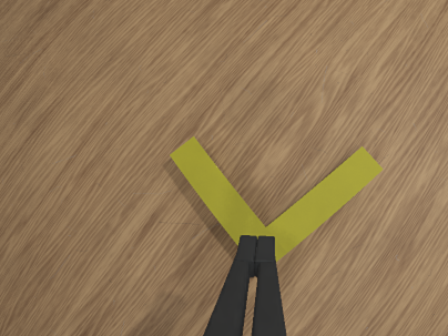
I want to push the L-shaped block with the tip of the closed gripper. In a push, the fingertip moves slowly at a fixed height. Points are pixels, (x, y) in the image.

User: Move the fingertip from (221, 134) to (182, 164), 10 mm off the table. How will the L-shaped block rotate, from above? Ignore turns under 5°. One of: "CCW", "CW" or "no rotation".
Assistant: CCW

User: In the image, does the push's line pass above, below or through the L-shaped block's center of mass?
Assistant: Above it

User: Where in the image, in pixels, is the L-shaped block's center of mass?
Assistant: (271, 202)

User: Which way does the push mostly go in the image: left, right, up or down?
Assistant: left
